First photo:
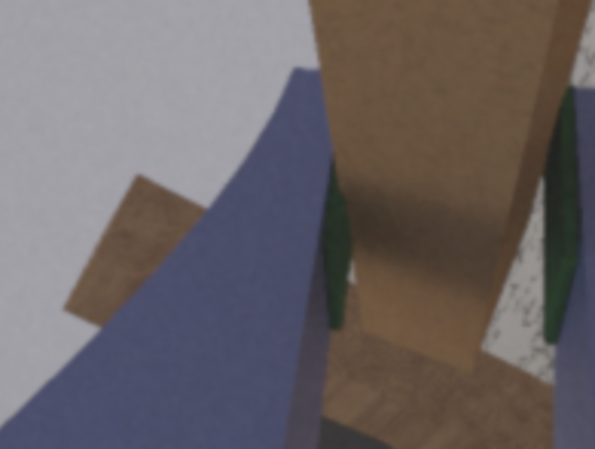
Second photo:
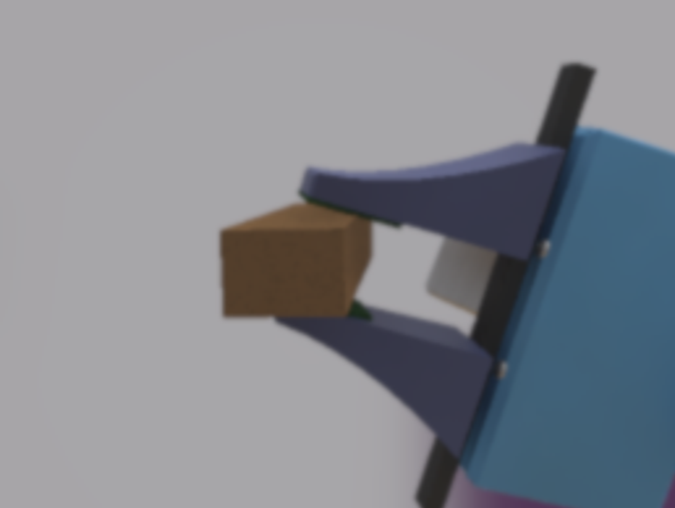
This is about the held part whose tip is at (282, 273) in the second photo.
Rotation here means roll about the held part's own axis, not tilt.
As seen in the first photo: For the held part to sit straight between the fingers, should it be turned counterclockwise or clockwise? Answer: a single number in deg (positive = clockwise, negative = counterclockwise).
-18

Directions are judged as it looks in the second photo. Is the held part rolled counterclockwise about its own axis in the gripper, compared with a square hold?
Yes
